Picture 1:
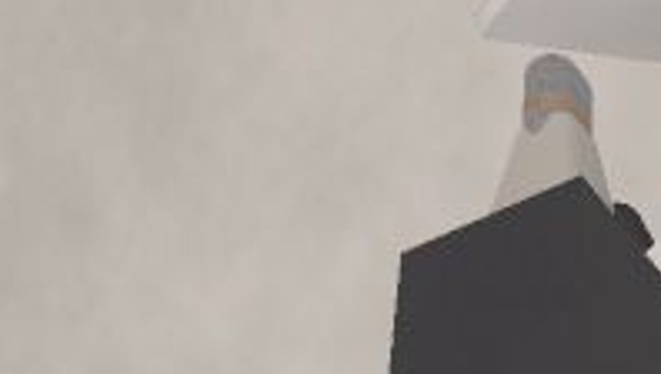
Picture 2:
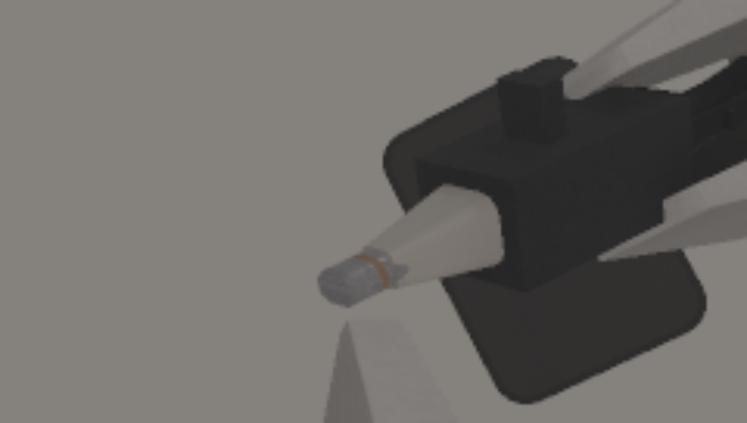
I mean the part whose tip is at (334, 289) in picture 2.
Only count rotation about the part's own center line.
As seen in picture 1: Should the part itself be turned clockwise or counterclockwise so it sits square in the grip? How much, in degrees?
clockwise, 32°
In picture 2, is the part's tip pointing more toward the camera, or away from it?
toward
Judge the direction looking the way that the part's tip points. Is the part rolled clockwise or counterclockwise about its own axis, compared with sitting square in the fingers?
counterclockwise
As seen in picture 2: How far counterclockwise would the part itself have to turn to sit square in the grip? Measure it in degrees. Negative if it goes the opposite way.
32
